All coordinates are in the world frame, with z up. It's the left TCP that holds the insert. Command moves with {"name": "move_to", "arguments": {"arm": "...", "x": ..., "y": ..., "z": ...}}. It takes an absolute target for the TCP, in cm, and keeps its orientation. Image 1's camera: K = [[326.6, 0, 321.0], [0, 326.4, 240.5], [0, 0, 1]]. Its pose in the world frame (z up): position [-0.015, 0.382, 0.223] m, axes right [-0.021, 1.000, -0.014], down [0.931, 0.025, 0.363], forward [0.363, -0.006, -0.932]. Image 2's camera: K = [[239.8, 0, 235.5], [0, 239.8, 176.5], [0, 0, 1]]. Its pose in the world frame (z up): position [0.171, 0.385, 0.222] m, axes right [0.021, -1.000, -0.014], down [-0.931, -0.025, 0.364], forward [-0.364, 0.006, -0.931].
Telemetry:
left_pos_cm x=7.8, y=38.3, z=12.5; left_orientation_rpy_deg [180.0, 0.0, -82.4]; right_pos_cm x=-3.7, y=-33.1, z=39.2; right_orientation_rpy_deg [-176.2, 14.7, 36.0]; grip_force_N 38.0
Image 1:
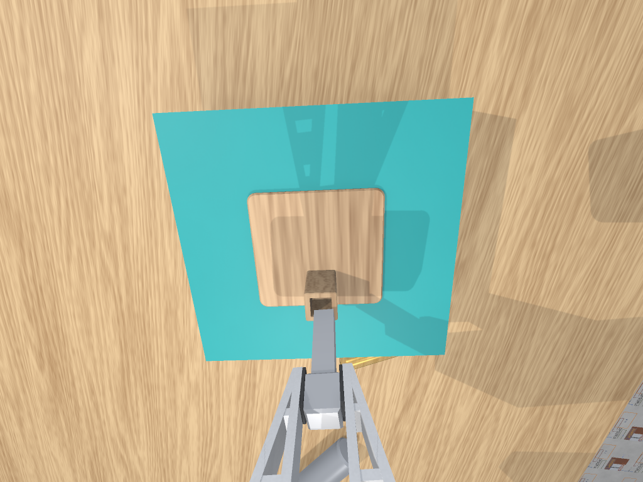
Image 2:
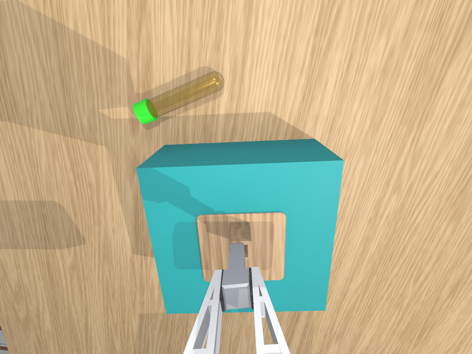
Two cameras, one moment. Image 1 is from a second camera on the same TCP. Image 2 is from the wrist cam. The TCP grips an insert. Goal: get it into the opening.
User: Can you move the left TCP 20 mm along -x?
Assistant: {"name": "move_to", "arguments": {"arm": "left", "x": 5.8, "y": 38.3, "z": 12.5}}
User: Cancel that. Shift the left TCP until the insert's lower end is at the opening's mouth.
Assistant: {"name": "move_to", "arguments": {"arm": "left", "x": 7.5, "y": 38.1, "z": 12.3}}
